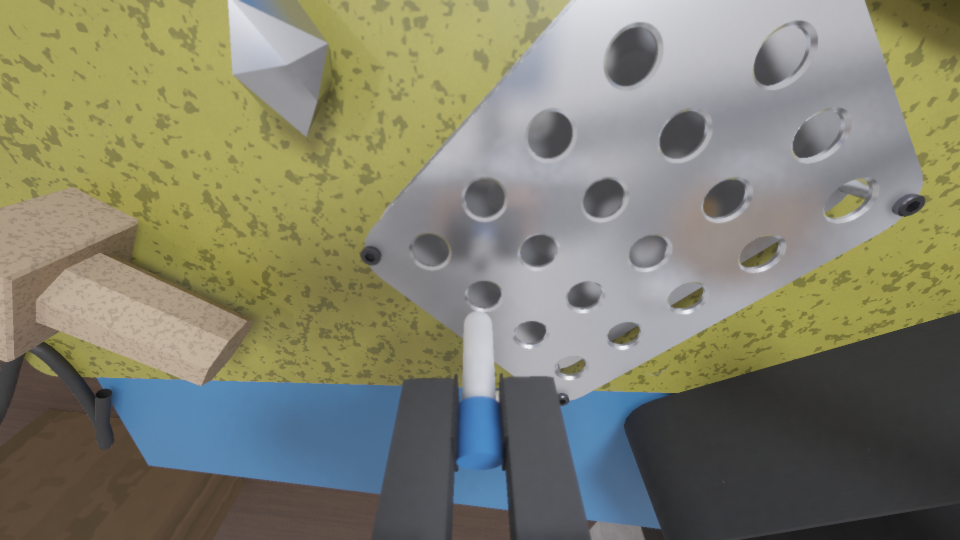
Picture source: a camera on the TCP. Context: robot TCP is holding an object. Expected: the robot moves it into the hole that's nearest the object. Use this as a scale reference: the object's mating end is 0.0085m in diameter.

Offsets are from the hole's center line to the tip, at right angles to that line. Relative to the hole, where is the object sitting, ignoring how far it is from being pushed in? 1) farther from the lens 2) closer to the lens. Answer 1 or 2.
2
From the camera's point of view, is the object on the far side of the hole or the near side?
The near side
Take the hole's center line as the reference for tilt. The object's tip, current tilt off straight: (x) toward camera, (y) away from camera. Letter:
x
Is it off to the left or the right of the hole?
left
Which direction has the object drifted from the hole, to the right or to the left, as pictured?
It has drifted to the left.
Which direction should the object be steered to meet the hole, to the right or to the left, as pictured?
It should be steered to the right.
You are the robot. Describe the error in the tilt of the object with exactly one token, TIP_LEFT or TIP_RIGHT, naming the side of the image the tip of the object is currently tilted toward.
TIP_LEFT
